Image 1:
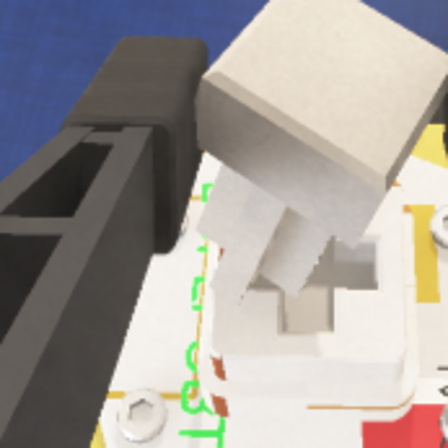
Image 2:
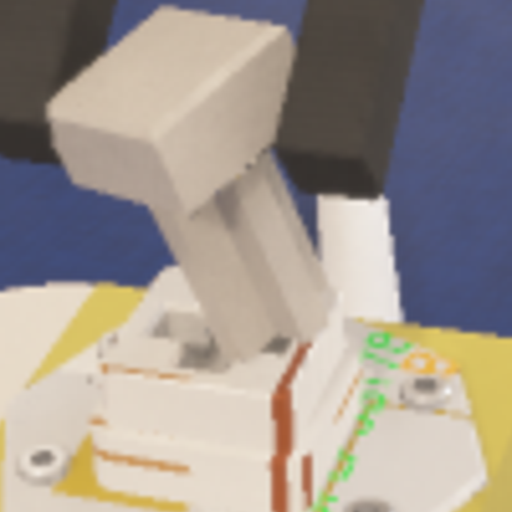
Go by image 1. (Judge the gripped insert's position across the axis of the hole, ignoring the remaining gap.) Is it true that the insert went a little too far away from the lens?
Yes
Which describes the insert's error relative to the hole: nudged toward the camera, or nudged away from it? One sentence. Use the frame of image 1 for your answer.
It's nudged away from the camera.
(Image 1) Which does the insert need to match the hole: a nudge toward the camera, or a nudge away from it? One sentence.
It needs a nudge toward the camera.
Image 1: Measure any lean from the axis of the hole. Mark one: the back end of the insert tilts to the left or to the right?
right
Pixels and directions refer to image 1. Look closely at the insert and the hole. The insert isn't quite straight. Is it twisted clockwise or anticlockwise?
clockwise
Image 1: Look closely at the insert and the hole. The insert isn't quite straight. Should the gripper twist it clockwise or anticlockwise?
anticlockwise
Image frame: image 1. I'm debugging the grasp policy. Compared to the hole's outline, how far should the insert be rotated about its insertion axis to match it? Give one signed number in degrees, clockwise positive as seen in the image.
-27.8°
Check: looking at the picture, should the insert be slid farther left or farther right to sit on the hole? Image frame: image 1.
Farther right
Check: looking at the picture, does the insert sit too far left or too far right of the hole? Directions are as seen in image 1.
Too far left
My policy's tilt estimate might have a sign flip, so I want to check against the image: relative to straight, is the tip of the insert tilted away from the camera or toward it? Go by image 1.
The tip is tilted toward the camera.
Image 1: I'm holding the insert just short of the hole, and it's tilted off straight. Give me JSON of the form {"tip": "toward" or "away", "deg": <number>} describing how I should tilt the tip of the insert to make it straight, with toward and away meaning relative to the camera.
{"tip": "away", "deg": 6.0}
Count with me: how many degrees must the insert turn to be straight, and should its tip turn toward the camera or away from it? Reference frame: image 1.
6.0 degrees, away from the camera.
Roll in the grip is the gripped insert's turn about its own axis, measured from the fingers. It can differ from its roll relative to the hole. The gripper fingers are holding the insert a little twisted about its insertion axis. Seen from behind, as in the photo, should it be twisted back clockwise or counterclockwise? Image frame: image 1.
Counterclockwise
